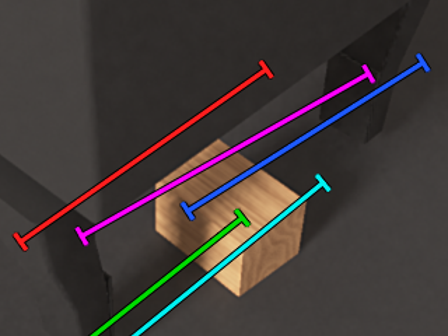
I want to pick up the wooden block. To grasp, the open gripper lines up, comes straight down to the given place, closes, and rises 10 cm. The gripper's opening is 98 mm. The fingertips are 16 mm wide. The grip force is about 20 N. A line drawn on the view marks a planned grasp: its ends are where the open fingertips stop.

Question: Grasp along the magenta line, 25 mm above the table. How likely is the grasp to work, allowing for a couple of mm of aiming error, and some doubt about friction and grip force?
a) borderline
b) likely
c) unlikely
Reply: c
